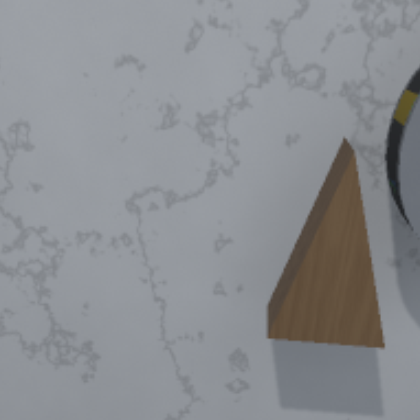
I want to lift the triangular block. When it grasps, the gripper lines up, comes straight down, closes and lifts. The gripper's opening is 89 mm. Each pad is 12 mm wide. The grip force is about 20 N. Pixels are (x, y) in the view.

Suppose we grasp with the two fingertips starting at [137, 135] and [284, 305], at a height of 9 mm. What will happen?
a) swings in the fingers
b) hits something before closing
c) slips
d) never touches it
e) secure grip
b
